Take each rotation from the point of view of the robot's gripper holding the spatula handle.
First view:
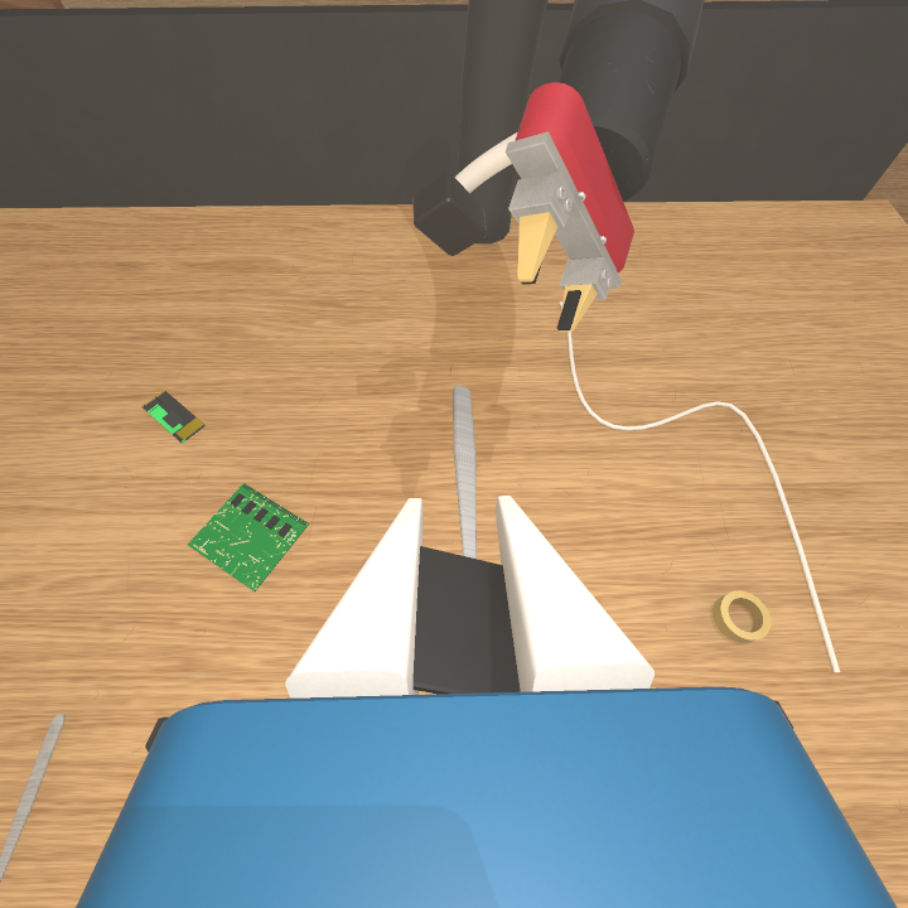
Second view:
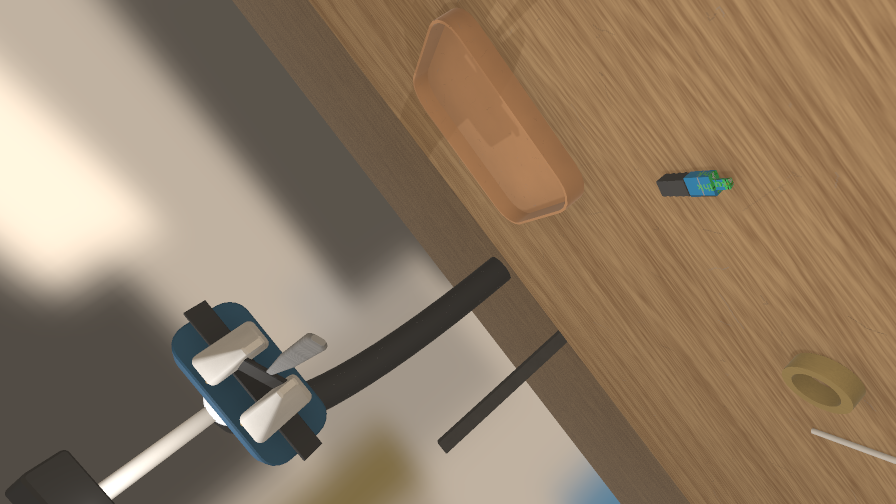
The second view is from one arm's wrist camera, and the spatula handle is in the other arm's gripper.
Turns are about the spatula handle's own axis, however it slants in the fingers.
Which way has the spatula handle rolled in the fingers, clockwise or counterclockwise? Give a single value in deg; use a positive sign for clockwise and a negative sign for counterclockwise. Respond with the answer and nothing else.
20
